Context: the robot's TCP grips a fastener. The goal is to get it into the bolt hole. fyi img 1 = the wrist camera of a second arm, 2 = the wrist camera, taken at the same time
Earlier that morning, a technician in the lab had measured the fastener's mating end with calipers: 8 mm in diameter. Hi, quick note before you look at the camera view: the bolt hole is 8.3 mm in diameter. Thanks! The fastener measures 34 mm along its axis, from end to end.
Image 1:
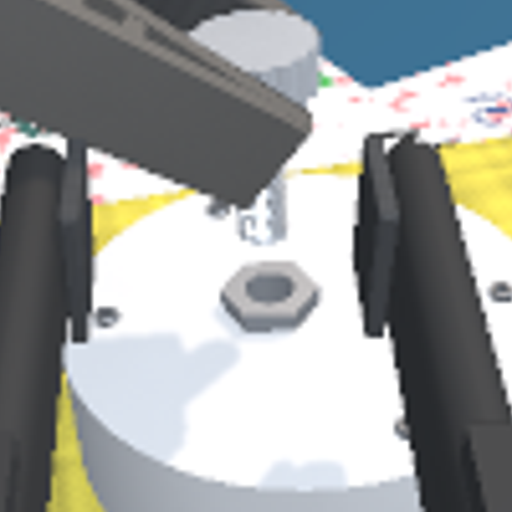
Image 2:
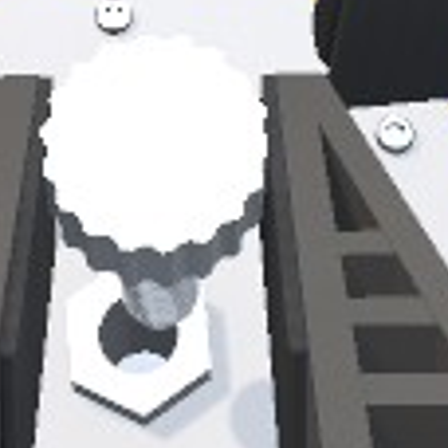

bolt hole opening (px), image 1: x=269, y=287
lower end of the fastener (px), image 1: x=263, y=232
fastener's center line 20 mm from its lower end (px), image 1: x=256, y=124
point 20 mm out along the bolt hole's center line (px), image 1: x=263, y=187
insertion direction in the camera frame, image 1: [0.08, 0.83, 0.56]
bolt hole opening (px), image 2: x=138, y=333
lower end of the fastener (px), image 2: x=160, y=288
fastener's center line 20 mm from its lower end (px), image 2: x=157, y=207
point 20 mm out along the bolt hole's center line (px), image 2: x=130, y=261
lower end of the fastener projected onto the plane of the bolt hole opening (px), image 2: x=163, y=334
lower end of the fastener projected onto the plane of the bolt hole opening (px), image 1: x=267, y=297
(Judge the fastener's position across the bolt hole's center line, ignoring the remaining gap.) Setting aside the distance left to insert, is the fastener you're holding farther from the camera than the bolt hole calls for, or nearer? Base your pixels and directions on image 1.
Nearer
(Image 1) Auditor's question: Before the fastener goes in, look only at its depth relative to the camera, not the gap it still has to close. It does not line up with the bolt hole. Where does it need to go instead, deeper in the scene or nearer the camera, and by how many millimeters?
Deeper in the scene, 2.6 mm
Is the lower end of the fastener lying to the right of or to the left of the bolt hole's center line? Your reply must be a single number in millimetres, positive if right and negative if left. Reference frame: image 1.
-0.4
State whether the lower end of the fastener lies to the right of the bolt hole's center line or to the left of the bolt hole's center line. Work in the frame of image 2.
right
